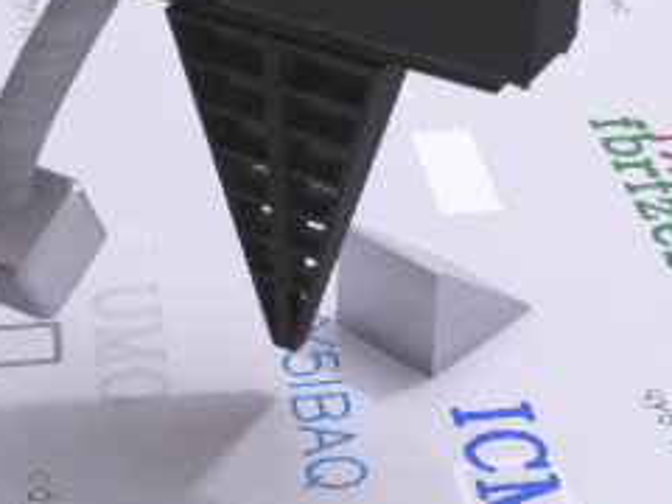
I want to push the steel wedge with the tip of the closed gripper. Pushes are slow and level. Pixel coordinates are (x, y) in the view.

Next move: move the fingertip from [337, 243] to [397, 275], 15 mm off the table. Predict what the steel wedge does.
It slides along with almost no turn.
